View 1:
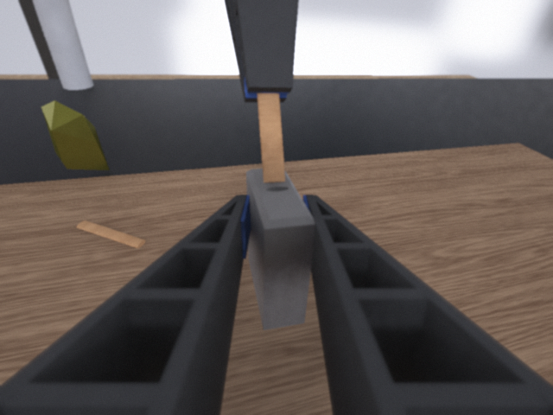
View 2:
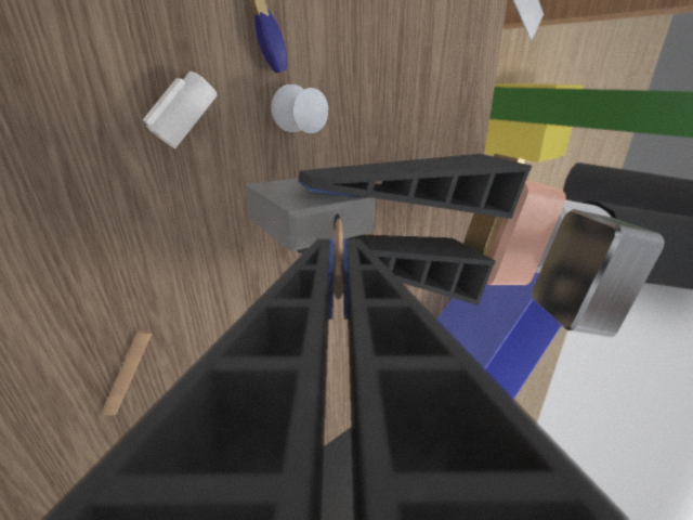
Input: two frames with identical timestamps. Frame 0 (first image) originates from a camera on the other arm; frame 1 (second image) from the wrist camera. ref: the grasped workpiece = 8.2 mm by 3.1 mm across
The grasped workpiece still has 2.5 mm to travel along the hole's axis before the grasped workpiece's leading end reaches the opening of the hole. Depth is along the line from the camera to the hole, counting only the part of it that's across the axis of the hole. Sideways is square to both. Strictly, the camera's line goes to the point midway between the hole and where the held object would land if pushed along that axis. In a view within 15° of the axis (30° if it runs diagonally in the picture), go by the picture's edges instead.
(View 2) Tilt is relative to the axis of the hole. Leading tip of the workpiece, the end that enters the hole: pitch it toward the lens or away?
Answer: Toward the lens
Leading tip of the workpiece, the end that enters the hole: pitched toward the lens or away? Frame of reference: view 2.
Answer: Away
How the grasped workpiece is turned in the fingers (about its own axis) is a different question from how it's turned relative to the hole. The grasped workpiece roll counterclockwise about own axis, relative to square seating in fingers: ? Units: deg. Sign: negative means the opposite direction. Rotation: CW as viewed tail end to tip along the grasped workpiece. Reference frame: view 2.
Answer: 0
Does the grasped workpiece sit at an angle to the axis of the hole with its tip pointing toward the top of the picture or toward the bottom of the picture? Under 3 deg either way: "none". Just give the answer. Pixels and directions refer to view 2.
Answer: up
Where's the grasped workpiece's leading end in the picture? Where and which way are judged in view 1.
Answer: (274, 182)
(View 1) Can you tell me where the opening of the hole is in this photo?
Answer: (277, 189)
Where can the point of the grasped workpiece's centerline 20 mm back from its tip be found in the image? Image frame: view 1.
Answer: (270, 128)
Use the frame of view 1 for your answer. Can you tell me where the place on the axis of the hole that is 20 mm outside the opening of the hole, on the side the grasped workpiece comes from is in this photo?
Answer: (279, 136)
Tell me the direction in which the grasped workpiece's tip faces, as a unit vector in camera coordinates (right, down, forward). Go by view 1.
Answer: [0.07, 1.00, -0.01]
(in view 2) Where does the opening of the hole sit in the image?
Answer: (337, 223)
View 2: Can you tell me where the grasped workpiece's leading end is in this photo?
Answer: (338, 227)
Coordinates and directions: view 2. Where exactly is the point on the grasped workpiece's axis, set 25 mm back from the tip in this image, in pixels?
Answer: (338, 251)
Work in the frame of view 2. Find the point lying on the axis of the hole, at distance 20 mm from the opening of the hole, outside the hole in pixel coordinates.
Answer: (364, 238)
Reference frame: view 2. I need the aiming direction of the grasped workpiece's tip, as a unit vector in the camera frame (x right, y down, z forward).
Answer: [-0.02, -0.42, 0.91]
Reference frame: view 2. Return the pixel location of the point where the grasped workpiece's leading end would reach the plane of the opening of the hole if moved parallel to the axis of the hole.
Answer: (335, 225)
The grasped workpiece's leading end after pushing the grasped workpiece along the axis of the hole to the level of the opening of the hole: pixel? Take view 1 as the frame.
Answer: (274, 188)
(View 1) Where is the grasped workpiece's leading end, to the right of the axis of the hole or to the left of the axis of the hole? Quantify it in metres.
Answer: 0.0012 m left
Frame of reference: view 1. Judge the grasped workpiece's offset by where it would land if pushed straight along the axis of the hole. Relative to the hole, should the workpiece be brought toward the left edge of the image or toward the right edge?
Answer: It should be brought toward the right edge.
